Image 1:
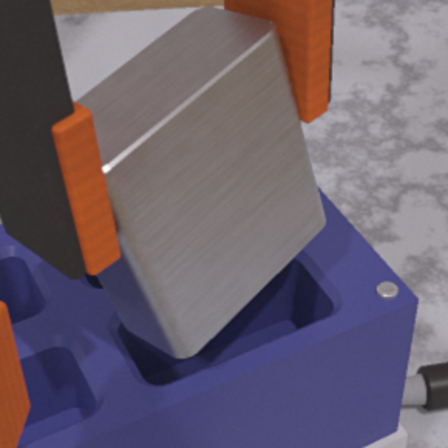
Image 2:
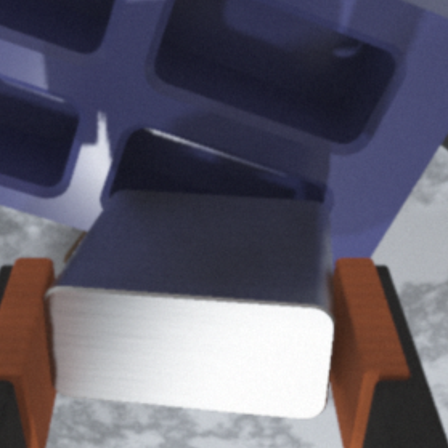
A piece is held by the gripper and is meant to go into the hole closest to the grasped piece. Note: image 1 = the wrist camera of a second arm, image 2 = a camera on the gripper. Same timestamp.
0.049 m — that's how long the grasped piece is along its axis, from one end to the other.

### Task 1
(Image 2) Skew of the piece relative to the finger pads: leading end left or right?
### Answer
Right

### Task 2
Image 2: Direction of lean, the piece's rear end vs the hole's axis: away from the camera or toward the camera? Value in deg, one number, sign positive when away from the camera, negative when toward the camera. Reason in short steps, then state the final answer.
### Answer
Leading end at [217, 241]
30 mm back along its center line: [199, 303]
If it were straight, that would be at [220, 327]
The difference has a component of 22.2 px toward the camera
At about 4.05 px/mm, that's 22.2 / 4.05 = 5.5 mm
Its rear end leans asin(5.5 / 30) = 11° that way, so its leading end points away from the camera
Final answer: -11

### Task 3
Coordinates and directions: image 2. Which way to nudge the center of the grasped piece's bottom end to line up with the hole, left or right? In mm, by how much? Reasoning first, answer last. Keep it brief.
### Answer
Leading end at [217, 241], hole at [217, 201]
Gap along the axis ≈ 14.5 mm
Pushed straight in, it lands at [215, 207]
Its miss has a component of 1.6 px left
Scale that way ≈ 4.2 px/mm
Offset = 1.6 / 4.2 = 0.4 mm
Final answer: Right, 0.4 mm

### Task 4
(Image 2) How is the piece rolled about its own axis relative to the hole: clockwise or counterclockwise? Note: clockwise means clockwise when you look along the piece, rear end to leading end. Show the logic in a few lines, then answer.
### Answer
Across its leading end, its midline runs from [113, 234] to [324, 248]
Matched to the hole, that would run from [118, 201] to [314, 281]
So it's rolled about 20° counterclockwise
Final answer: Counterclockwise

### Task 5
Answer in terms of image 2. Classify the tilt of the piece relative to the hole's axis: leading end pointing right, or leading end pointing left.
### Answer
Right

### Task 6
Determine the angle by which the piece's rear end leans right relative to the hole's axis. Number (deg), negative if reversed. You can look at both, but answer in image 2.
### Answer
-7

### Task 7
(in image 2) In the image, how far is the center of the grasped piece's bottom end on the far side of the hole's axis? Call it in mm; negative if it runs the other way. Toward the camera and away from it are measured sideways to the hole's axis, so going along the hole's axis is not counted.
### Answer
+1.6

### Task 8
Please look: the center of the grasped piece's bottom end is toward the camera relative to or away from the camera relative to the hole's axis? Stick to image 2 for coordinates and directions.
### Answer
Away
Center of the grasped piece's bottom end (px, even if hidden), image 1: [227, 271]
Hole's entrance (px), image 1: [226, 311]
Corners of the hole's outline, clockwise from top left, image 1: [110, 318], [293, 247], [341, 305], [149, 385]
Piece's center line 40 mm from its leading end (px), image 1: [168, 123]
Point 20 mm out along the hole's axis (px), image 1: [221, 249]
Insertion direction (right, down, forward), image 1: [0.01, 0.64, 0.77]
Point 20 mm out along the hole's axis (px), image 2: [219, 249]
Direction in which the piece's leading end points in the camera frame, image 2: [0.14, -0.46, 0.88]
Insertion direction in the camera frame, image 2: [0.00, -0.62, 0.79]
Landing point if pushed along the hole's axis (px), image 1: [230, 316]
